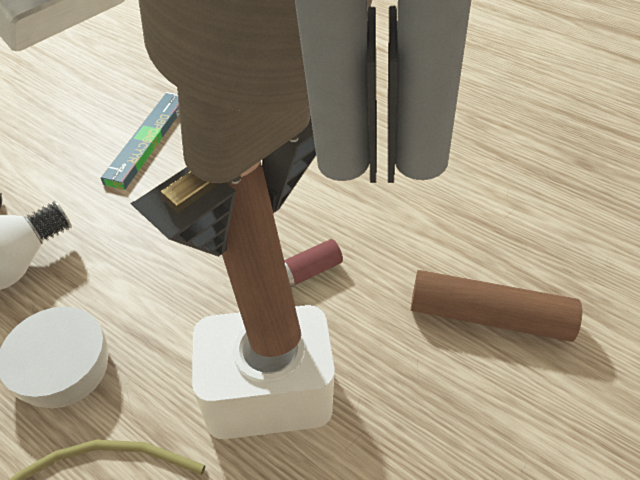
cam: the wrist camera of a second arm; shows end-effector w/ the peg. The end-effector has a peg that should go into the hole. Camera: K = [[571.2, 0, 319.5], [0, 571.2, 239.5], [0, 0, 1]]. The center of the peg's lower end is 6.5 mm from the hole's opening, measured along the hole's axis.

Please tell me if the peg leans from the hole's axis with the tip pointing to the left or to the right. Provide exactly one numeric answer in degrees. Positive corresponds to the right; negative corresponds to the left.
+6.8
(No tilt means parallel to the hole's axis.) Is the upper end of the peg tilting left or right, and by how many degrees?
Left, 6.8 degrees
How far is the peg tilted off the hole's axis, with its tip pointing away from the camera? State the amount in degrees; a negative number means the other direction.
-16.2
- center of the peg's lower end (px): (275, 337)
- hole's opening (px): (268, 347)
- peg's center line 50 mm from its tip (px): (257, 270)
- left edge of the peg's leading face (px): (249, 342)
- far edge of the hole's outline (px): (266, 324)
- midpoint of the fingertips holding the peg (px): (244, 227)
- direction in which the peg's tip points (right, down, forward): [0.15, 0.81, 0.57]
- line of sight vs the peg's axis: 47.1 degrees
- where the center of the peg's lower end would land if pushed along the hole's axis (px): (276, 342)
